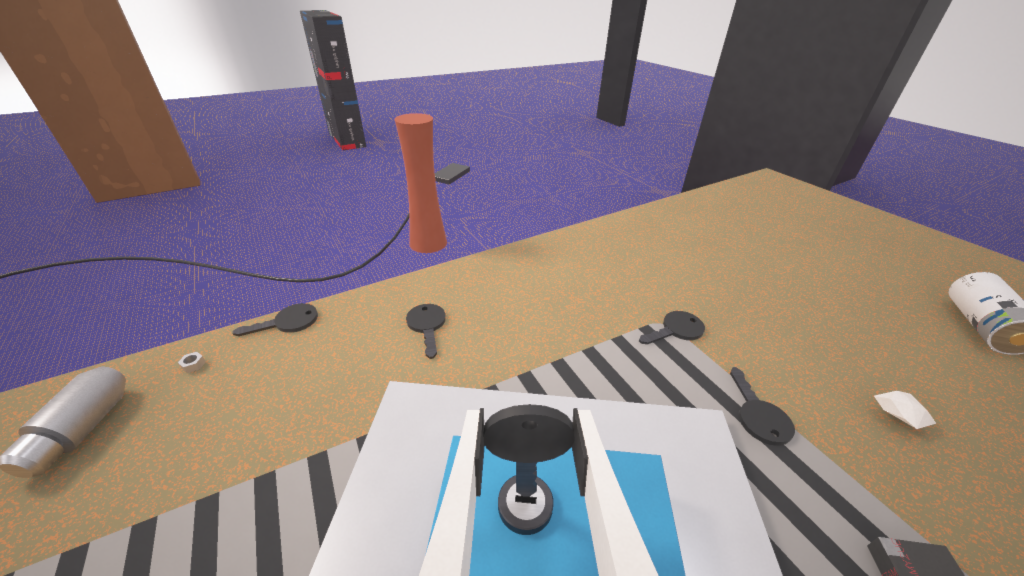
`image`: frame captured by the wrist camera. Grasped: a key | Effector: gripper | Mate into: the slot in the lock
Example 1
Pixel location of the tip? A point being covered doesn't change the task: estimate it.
(526, 493)
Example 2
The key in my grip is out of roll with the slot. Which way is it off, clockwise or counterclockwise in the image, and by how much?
Counterclockwise, by 5°.
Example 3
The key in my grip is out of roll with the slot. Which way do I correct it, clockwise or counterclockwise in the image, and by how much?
Clockwise, by 5°.
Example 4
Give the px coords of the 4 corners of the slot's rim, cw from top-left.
(515, 494), (536, 497), (536, 504), (514, 502)
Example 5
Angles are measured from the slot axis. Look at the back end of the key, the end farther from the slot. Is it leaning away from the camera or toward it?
Toward it
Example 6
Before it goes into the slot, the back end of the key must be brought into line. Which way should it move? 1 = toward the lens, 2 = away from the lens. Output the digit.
2
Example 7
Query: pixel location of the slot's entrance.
(525, 499)
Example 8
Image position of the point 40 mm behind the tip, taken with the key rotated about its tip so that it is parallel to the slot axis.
(532, 417)
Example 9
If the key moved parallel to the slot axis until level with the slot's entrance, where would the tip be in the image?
(525, 500)
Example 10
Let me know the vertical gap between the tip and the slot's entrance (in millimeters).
4.4 mm
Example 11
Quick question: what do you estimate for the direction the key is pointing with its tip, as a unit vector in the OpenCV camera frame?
[0.00, 0.77, 0.64]
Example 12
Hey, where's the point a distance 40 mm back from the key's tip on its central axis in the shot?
(529, 423)
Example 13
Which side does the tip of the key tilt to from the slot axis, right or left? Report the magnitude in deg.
Right, 1°
